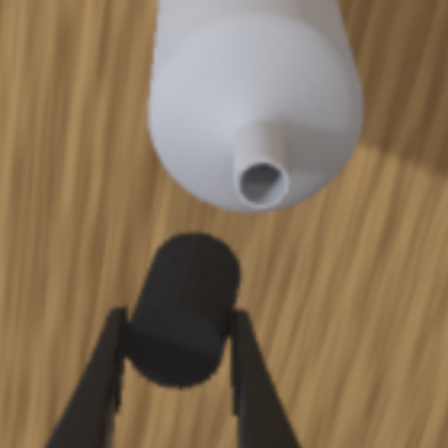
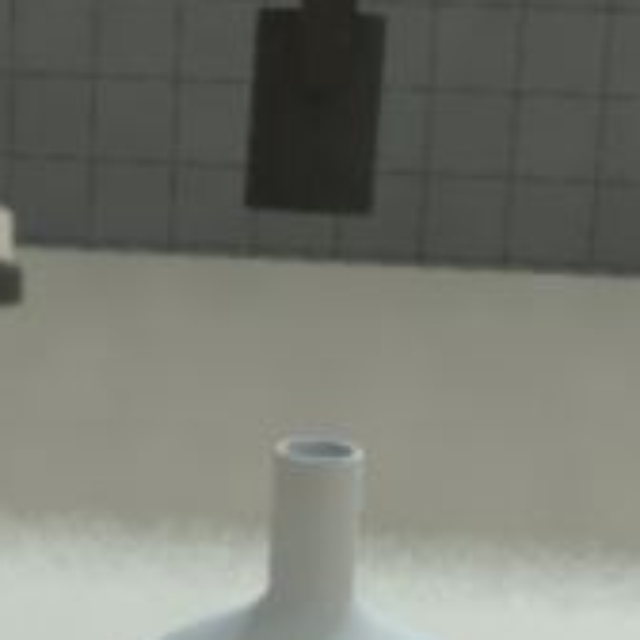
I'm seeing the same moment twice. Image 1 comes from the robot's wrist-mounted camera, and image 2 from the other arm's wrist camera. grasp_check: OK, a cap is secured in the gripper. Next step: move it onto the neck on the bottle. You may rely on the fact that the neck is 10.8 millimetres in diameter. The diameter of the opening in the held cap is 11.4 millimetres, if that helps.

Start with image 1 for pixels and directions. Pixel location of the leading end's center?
(196, 271)

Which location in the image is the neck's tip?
(262, 184)

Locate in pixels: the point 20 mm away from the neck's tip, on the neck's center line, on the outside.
(266, 234)

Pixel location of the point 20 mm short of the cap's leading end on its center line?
(177, 333)

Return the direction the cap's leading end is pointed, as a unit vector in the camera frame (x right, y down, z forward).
[0.15, -0.54, 0.83]

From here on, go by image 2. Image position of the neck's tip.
(318, 449)

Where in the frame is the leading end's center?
(307, 211)

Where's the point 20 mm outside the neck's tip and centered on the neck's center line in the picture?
(327, 290)

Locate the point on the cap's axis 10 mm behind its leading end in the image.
(313, 130)

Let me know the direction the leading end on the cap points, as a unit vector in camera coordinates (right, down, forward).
[-0.06, 0.99, 0.14]

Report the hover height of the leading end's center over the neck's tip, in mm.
27 mm

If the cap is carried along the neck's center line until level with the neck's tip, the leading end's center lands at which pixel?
(296, 422)

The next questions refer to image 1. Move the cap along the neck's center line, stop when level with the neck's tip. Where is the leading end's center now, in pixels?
(197, 199)

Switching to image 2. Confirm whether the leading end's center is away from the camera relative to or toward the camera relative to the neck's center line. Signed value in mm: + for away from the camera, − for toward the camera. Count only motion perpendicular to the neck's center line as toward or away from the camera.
13

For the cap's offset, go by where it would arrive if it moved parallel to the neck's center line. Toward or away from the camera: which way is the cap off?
Away from the camera

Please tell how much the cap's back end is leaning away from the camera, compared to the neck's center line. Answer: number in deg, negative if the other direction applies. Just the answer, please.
8

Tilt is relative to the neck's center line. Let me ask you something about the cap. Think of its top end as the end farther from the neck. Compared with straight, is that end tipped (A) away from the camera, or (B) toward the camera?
A
